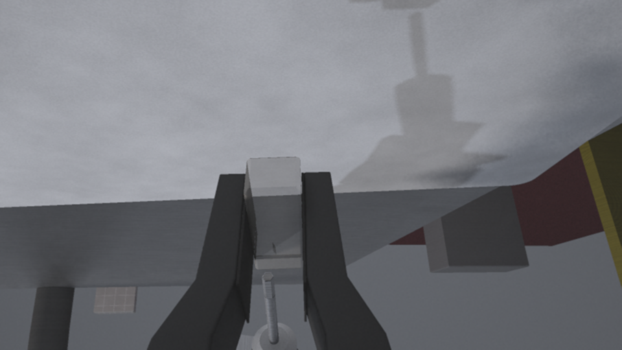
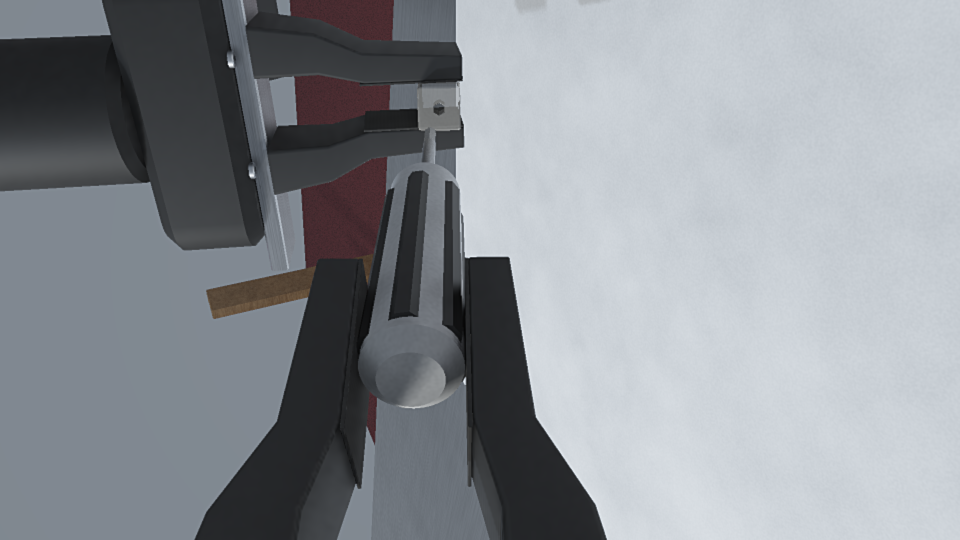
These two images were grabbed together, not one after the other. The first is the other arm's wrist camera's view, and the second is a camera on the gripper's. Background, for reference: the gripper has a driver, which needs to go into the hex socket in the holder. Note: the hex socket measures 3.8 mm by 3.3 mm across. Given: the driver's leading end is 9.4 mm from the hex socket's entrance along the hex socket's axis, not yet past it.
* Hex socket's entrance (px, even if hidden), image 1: [279, 250]
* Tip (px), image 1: [267, 276]
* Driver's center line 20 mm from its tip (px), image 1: [271, 310]
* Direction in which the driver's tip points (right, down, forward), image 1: [0.00, -0.73, -0.69]
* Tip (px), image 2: [430, 132]
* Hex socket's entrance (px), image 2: [439, 109]
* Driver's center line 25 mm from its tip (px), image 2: [427, 164]
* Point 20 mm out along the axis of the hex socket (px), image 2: [437, 130]
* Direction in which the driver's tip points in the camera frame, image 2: [-0.03, -0.50, 0.86]
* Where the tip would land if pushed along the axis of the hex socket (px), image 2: [431, 122]
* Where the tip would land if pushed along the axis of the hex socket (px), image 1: [265, 258]
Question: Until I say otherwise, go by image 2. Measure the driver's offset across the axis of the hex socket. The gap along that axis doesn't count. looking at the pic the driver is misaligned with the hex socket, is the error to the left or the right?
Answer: to the left
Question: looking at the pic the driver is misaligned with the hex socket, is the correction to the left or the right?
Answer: to the right
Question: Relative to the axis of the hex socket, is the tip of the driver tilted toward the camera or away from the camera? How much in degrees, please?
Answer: Toward, 1°
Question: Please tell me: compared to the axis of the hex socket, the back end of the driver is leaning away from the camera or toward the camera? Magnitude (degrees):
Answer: Away, 1°
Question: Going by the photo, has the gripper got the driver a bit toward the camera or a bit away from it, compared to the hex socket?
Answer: A bit away from the camera, 4.4 mm.
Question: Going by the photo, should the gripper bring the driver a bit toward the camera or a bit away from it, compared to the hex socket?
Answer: A bit toward the camera, 4.4 mm.
